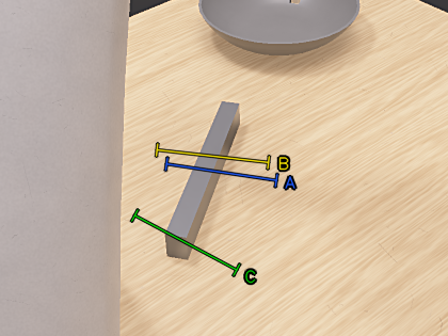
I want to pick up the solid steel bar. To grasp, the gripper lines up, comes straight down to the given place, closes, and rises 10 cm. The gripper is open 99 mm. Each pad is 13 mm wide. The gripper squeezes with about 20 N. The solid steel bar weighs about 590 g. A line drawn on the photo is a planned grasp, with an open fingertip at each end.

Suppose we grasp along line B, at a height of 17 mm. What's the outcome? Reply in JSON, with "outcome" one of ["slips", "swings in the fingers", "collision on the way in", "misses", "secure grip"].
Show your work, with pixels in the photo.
Open fingertips: [157, 149] and [268, 162]
Way in: clear.
The fingers overlap it by 8 mm from their tips.
Width at the pads: 17 mm
Once gripped, the pads press on it head-on.
Weight: about 590 g
Center of mass: [206, 173], 18 mm horizontally from the middle of where it's gripped
The pads can hold that.
Answer: {"outcome": "secure grip"}
